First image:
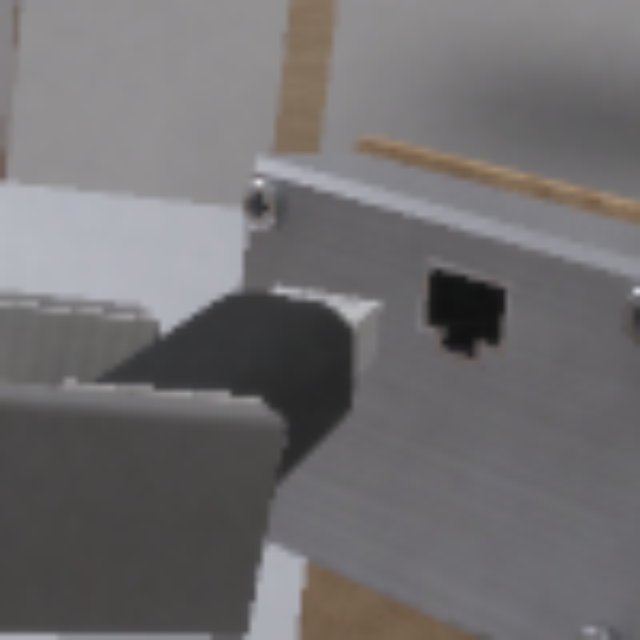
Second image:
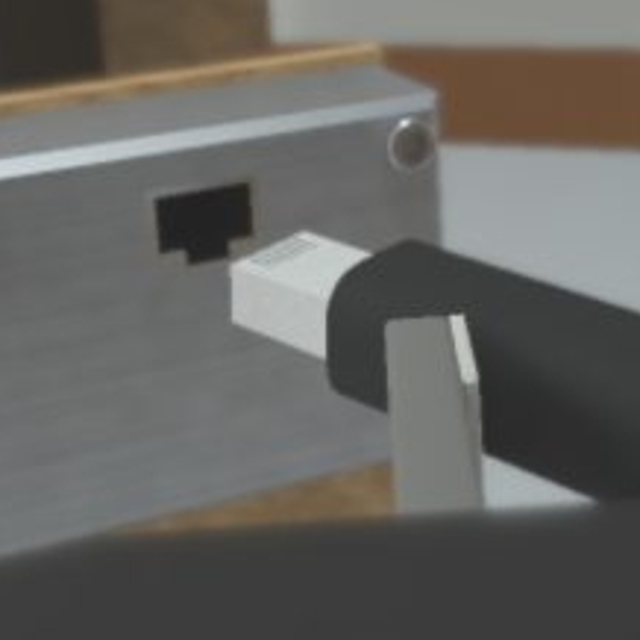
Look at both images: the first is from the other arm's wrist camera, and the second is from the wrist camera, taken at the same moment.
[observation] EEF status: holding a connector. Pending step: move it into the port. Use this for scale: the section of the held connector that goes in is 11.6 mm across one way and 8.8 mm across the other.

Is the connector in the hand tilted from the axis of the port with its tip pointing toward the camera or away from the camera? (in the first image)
away
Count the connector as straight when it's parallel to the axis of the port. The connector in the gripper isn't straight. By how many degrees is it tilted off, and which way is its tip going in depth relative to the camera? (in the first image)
24°, tip away from the camera
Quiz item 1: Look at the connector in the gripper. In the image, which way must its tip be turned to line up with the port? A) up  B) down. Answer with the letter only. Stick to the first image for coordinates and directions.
B
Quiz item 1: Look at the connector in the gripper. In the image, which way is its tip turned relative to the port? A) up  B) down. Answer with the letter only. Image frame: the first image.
A
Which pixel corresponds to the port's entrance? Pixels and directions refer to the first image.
(465, 306)
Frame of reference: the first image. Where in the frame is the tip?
(328, 322)
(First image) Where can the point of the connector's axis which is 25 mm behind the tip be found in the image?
(245, 388)
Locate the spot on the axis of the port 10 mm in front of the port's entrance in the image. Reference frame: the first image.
(408, 312)
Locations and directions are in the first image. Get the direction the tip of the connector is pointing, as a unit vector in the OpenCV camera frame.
[0.24, -0.23, 0.94]
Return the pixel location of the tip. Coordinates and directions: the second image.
(267, 274)
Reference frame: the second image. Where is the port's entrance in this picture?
(204, 217)
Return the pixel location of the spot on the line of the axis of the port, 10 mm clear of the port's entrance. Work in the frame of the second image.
(230, 240)
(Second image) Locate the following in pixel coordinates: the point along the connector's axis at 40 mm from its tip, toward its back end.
(584, 391)
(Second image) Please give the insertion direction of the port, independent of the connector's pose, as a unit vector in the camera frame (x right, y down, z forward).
[-0.40, -0.23, 0.89]
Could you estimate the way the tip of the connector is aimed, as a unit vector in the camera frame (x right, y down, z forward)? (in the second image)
[-0.77, -0.22, 0.60]
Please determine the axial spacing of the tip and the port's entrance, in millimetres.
22.8 mm
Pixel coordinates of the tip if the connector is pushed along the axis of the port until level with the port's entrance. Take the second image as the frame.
(204, 218)
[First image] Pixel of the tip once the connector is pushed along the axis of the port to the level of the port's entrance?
(464, 307)
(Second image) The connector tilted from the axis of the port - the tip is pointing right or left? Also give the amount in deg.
left, 27 deg
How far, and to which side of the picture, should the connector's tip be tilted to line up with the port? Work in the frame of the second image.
27° to the right
